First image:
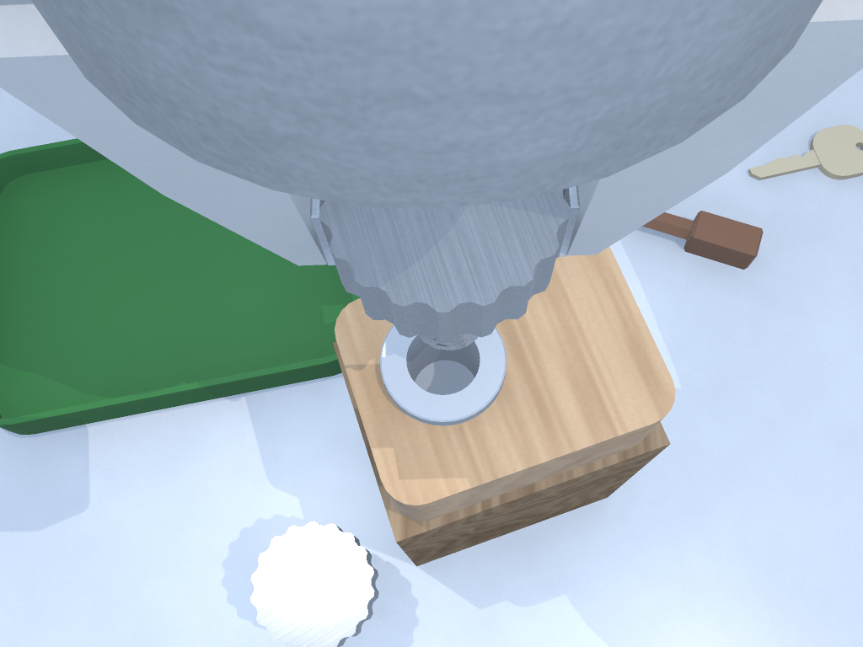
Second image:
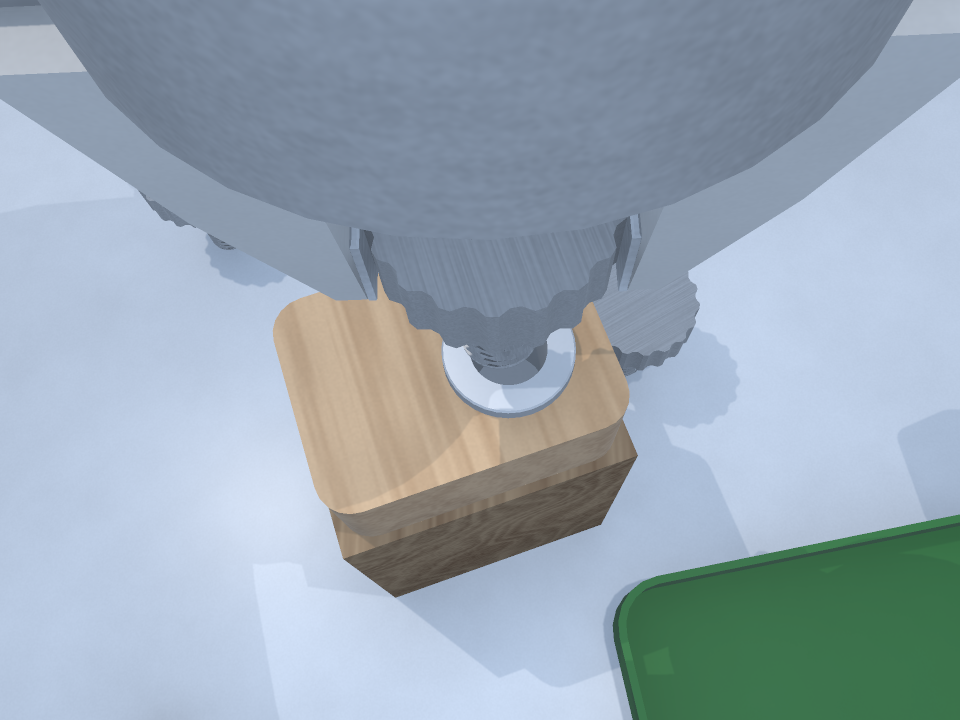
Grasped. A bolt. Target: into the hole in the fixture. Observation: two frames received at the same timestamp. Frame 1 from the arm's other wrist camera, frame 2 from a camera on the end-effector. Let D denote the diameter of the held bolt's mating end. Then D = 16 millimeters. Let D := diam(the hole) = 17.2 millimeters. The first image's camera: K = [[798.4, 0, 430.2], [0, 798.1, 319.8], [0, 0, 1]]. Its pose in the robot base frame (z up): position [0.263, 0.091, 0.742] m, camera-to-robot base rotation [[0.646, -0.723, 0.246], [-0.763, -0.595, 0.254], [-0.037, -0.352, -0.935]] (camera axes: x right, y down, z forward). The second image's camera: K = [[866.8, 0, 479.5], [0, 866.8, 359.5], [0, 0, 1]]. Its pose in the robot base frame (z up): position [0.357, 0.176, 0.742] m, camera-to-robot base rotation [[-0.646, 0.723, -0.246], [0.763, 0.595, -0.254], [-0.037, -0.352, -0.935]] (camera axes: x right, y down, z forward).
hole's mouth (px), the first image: (443, 359)
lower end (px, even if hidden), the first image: (449, 317)
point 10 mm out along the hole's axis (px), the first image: (442, 345)
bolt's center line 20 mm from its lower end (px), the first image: (447, 279)
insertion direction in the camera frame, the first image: [0.04, 0.35, 0.94]
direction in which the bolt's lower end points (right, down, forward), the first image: [0.04, 0.35, 0.94]
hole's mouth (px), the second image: (508, 348)
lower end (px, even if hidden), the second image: (499, 333)
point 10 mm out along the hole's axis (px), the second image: (508, 330)
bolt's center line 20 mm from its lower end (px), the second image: (497, 290)
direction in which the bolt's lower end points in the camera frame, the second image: [0.04, 0.35, 0.94]
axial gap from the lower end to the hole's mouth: 18 mm
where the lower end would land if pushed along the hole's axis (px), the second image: (500, 364)
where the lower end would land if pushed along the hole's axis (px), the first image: (450, 343)

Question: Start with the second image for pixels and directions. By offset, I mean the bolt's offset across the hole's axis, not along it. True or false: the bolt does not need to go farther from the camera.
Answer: False

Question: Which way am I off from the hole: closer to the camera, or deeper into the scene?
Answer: Closer to the camera.
